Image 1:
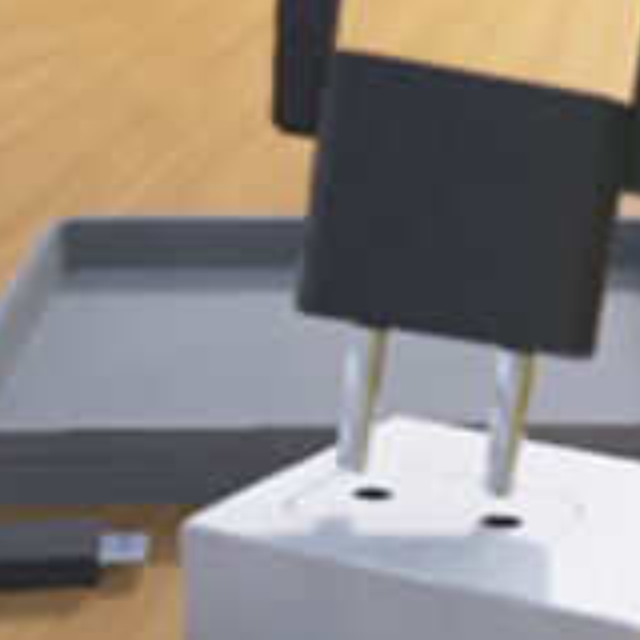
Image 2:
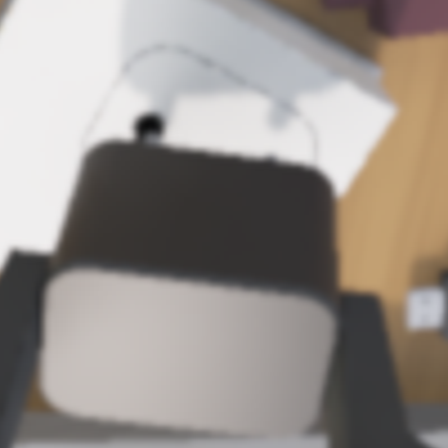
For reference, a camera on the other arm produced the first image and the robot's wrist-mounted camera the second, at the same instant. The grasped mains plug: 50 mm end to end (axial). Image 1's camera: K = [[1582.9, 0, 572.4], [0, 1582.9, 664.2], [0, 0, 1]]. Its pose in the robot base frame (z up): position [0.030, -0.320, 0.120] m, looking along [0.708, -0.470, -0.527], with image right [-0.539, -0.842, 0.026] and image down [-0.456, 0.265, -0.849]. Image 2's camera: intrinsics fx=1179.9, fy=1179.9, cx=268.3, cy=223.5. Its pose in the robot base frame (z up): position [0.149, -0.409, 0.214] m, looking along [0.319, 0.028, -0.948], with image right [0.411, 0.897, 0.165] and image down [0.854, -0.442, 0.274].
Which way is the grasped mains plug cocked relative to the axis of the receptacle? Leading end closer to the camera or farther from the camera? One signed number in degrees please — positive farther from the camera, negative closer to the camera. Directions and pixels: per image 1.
-13
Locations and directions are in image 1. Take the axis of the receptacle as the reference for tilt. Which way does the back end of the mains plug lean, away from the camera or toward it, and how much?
Away from the camera, 13 degrees.
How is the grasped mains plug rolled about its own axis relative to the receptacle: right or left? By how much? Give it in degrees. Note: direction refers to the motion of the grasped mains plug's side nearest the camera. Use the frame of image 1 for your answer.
Right, 24°
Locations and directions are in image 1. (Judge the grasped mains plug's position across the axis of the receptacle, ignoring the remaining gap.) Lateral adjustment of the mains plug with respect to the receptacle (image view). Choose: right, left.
Right
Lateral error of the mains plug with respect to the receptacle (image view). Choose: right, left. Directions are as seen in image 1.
Left
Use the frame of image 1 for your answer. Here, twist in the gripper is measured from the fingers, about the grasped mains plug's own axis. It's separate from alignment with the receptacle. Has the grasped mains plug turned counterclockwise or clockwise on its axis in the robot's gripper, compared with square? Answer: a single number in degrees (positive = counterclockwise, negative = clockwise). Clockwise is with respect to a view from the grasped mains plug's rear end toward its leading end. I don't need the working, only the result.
0
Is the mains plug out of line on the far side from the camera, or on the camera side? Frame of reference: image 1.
On the camera side, 1.6 mm.
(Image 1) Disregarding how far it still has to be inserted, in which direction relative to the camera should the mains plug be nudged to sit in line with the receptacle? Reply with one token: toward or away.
away
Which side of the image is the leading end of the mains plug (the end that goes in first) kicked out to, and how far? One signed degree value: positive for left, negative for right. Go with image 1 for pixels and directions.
6°
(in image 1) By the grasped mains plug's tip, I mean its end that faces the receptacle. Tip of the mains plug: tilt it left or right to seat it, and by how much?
Right by 6°
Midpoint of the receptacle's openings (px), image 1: [436, 507]
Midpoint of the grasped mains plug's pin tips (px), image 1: [424, 484]
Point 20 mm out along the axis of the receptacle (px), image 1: [442, 357]
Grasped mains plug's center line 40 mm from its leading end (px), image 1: [470, 167]
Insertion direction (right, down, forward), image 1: [-0.08, 0.90, 0.42]
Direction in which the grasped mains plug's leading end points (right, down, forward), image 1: [-0.16, 0.97, 0.20]
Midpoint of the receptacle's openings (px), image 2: [200, 155]
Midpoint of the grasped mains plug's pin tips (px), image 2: [212, 153]
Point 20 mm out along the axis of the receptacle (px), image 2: [206, 199]
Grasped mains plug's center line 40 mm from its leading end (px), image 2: [191, 310]
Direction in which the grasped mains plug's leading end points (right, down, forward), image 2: [0.03, -0.57, 0.82]
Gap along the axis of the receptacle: 3.6 mm
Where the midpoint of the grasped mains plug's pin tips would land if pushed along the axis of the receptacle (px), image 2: [211, 146]
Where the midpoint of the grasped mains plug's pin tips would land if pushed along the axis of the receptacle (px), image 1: [423, 510]
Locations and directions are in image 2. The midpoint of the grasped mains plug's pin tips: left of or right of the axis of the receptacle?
Right
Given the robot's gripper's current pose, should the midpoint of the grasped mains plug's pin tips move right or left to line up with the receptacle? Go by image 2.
Left
